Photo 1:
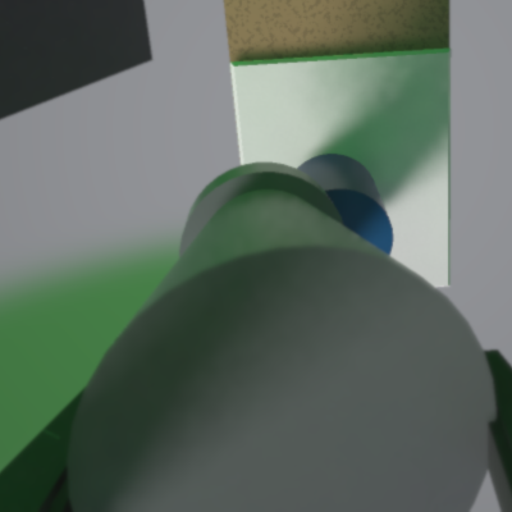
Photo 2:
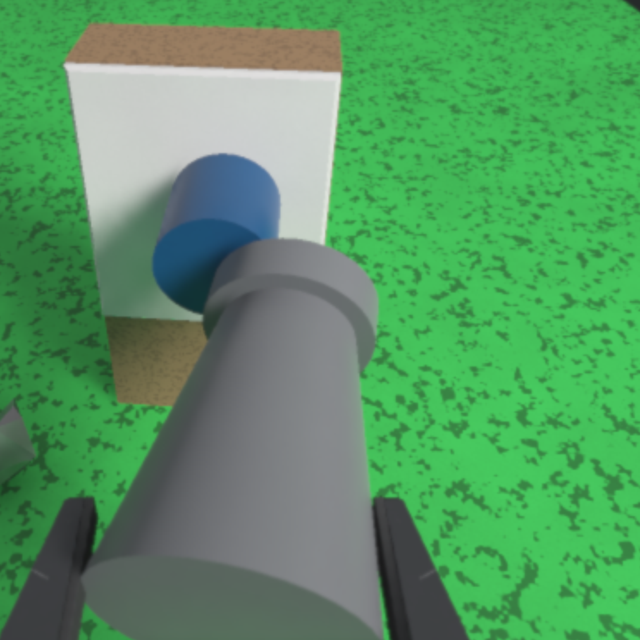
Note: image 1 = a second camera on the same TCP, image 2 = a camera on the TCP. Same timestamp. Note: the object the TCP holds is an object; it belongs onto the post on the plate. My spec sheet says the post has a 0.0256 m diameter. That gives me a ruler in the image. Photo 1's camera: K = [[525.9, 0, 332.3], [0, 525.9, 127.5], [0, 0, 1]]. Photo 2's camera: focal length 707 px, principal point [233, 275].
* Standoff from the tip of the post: 3 mm
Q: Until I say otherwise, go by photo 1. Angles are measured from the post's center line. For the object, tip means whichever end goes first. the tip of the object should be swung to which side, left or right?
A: right
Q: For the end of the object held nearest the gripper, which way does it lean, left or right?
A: right
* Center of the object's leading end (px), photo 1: [263, 236]
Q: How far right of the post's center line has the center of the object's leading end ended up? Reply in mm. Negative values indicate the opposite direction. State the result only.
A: -17
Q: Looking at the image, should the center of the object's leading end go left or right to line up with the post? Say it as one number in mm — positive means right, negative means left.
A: +17
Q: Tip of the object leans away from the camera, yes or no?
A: Yes
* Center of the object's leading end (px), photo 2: [294, 299]
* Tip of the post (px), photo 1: [338, 240]
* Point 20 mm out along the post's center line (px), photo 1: [346, 289]
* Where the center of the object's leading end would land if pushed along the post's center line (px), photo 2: [294, 290]
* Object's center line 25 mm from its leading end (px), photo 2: [273, 400]
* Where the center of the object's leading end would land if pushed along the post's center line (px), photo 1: [263, 230]
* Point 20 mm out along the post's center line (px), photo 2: [202, 338]
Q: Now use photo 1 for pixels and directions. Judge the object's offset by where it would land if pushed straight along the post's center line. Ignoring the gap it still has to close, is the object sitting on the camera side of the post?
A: Yes
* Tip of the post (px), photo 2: [213, 270]
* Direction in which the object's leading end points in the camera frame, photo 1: [-0.18, -0.14, 0.97]
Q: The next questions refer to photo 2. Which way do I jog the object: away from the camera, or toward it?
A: toward
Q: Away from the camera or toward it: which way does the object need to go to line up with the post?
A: toward
